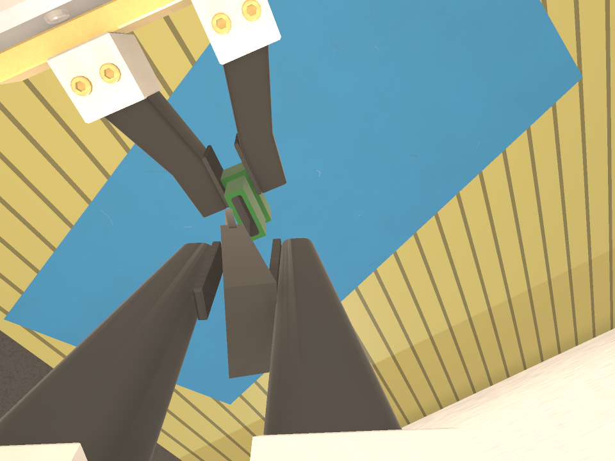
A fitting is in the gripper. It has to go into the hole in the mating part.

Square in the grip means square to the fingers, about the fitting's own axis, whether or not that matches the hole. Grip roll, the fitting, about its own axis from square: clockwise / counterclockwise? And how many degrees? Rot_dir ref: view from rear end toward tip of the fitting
Clockwise, 4 deg
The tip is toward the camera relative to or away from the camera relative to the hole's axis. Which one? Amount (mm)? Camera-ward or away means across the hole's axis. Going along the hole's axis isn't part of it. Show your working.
Tip at [228, 228], hole at [245, 216]
Gap along the axis ≈ 10.3 mm
Pushed straight in, it lands at [231, 214]
Its miss has a component of 0.7 px toward the camera
Scale that way ≈ 3.27 px/mm
Offset = 0.7 / 3.27 = 0.2 mm
Final answer: Toward, 0.2 mm
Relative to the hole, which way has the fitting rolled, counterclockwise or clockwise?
Clockwise
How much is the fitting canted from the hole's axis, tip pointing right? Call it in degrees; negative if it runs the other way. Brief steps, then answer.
Tip at [228, 228]
30 mm back along its center line: [240, 281]
If it were straight, that would be at [219, 292]
The difference has a component of 20.4 px right
At about 5.3 px/mm, that's 20.4 / 5.3 = 3.8 mm
Its rear end leans asin(3.8 / 30) = 7° that way, so its tip points left
Final answer: -7
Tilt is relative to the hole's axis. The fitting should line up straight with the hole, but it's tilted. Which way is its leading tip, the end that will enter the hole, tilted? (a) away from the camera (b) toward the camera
a
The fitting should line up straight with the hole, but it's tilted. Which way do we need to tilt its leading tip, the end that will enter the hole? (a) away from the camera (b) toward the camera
b
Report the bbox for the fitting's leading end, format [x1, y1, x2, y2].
[224, 209, 232, 247]
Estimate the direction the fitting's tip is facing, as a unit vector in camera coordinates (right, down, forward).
[-0.24, -0.33, 0.91]
